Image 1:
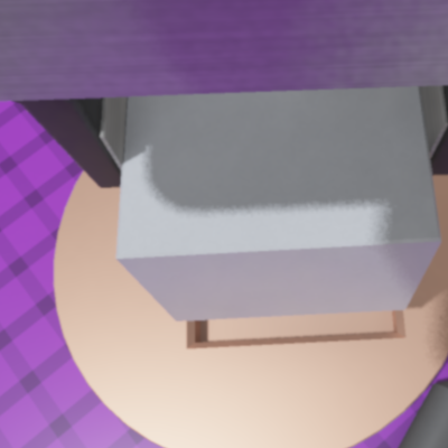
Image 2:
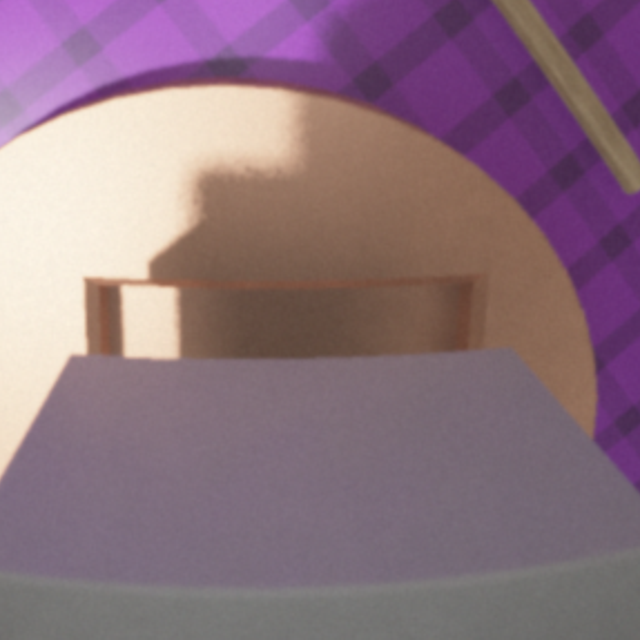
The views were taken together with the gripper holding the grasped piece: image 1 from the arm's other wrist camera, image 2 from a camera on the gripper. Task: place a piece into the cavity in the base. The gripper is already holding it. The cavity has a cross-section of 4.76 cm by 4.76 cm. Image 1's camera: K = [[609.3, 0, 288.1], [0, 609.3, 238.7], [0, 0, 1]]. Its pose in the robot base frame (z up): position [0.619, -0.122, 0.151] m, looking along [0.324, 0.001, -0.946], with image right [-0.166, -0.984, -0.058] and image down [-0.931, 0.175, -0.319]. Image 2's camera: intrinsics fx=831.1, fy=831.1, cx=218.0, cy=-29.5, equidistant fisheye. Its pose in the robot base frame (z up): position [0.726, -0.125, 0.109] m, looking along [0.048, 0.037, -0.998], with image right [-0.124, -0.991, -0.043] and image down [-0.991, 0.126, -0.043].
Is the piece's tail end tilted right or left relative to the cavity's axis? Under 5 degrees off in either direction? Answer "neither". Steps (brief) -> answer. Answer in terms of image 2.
Leading end at (288, 537)
10 mm back along its center line: (292, 589)
If it were straight, that would be at (291, 592)
The difference has a component of 1.5 px right
At about 10.01 px/mm, that's 1.5 / 10.01 = 0.1 mm
Its tail end leans asin(0.1 / 10) = 1° that way, so its leading end points left
So: neither

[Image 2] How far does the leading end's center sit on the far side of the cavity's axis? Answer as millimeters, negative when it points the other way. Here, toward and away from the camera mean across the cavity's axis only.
0.0
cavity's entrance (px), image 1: (290, 239)
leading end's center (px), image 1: (285, 211)
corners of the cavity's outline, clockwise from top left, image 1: (194, 157), (379, 145), (398, 331), (193, 341)
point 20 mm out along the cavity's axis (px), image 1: (285, 209)
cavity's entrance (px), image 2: (283, 455)
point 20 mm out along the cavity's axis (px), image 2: (288, 543)
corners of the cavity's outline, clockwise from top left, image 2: (96, 288), (476, 286), (444, 579), (111, 581)
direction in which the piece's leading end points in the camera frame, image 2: [0.03, 0.08, 1.00]
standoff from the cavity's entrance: 18.9 mm
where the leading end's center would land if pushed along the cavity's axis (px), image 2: (283, 456)
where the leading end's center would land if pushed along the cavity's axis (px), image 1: (290, 239)
